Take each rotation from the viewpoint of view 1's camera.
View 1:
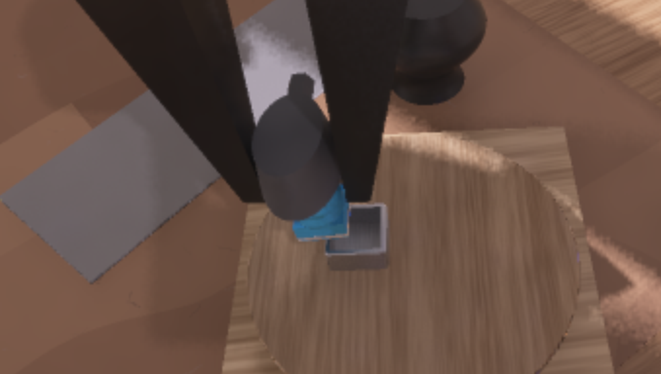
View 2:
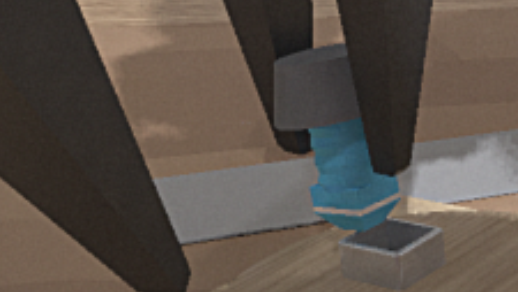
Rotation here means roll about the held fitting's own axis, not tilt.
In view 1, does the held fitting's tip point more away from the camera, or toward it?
Away
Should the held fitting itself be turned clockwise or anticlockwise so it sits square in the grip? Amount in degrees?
0 deg
